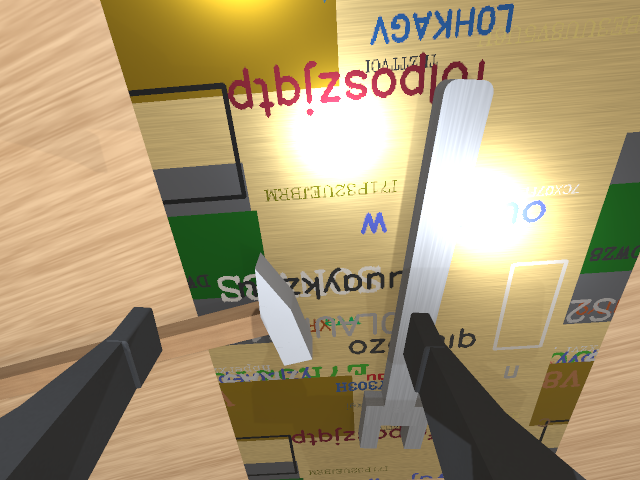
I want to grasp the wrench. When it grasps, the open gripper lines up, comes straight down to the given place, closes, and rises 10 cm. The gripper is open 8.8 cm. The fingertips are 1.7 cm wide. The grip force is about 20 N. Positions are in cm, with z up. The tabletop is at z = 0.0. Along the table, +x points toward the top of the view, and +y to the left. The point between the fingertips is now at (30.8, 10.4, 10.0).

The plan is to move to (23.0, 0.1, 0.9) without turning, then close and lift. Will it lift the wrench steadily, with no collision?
Yes.
